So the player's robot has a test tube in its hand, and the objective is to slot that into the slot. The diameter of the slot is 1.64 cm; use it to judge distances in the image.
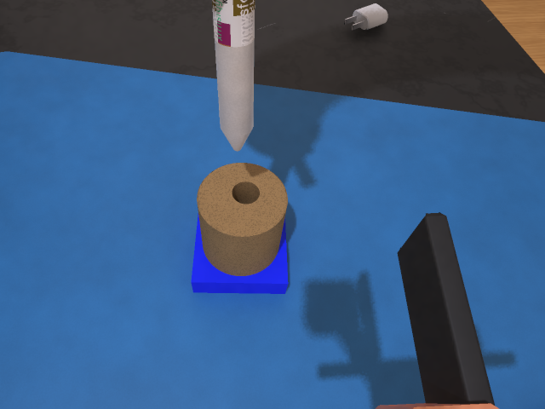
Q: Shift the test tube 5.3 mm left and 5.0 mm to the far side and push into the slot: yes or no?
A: No. That move goes the wrong way. Swing the test tube's rear end 7 degrees to the near side, pivoting on its bottom. Move the test tube 5.3 mm right and 5.0 mm to the far side. Then guide it straight in.
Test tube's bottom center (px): (237, 148)
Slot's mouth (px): (245, 192)
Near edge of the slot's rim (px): (245, 204)
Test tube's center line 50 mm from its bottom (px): (234, 52)
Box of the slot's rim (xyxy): [232, 181, 259, 204]
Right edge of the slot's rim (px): (259, 193)
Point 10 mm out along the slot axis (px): (246, 182)
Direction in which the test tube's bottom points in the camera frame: [-0.05, 0.67, 0.74]
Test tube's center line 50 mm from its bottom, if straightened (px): (238, 61)
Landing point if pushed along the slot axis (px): (236, 199)
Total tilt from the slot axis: 7 degrees
